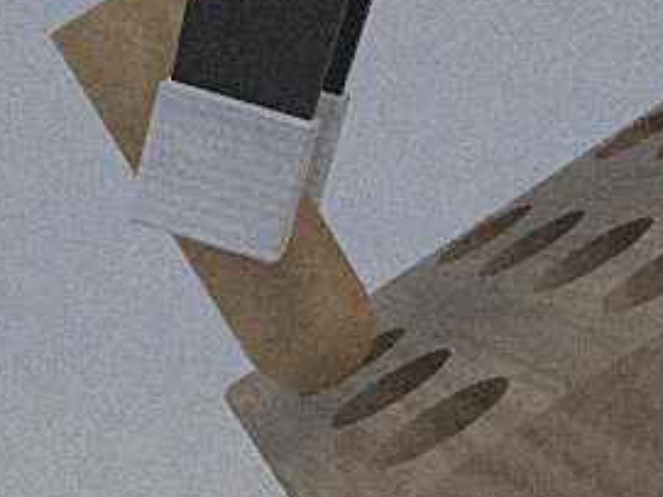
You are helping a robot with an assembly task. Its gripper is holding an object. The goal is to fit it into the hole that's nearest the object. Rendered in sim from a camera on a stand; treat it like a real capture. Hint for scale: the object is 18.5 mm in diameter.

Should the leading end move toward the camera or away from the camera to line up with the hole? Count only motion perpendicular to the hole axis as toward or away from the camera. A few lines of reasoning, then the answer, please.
Leading end at (340, 379), hole at (390, 388)
Gap along the axis ≈ 4.1 mm
Pushed straight in, it lands at (357, 404)
Its miss has a component of 3.9 px away from the camera
Scale that way ≈ 1.45 px/mm
Offset = 3.9 / 1.45 = 2.7 mm
So: Toward

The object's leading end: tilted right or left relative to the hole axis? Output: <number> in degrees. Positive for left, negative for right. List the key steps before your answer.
Leading end at (340, 379)
50 mm back along its center line: (148, 62)
If it were straight, that would be at (140, 67)
The difference has a component of 9.6 px right
At about 7.57 px/mm, that's 9.6 / 7.57 = 1.3 mm
Its tail end leans asin(1.3 / 50) = 1° that way, so its leading end points left
So: 1

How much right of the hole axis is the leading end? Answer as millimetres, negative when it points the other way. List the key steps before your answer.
Leading end at (340, 379), hole at (390, 388)
Gap along the axis ≈ 4.1 mm
Pushed straight in, it lands at (357, 404)
Its miss has a component of 37.4 px left
Scale that way ≈ 7.36 px/mm
Offset = 37.4 / 7.36 = 5.1 mm
So: -5.1

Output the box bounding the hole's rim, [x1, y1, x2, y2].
[331, 348, 450, 427]

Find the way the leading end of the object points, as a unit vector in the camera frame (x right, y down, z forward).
[0.51, 0.84, 0.18]

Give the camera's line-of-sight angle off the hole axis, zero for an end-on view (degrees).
79°
